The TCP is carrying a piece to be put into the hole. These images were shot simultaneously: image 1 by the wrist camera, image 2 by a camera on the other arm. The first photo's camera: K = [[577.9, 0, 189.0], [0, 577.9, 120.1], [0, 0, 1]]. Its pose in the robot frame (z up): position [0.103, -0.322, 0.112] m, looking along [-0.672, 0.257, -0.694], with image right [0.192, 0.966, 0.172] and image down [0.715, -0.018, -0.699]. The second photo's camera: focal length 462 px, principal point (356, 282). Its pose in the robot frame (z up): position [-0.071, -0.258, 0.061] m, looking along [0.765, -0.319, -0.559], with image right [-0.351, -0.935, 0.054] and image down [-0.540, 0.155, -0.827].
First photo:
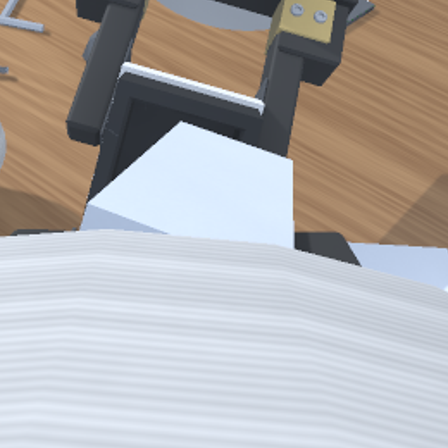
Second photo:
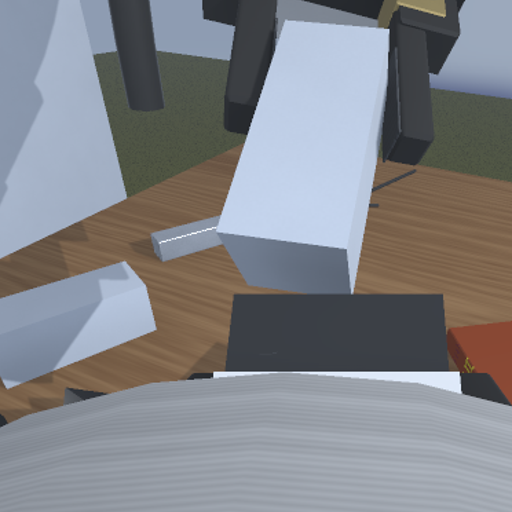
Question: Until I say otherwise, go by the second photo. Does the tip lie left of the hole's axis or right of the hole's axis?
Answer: Left

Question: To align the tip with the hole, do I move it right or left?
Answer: Right

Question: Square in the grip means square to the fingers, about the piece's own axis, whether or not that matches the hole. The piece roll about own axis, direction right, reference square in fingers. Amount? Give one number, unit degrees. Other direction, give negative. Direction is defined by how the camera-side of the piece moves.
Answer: -18

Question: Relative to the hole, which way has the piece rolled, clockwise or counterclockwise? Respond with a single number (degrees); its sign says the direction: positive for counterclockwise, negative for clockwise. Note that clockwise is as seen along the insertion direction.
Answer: -2
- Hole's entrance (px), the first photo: (171, 168)
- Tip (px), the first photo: (217, 193)
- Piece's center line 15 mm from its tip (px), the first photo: (209, 212)
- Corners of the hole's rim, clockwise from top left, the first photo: (131, 100), (241, 131), (209, 233), (103, 204)
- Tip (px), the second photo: (291, 269)
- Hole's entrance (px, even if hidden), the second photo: (341, 326)
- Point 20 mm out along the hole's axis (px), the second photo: (342, 249)
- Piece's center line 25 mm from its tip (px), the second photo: (311, 184)
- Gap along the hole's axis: 13.9 mm
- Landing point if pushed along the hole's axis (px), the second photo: (287, 324)
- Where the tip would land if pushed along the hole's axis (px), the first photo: (216, 177)
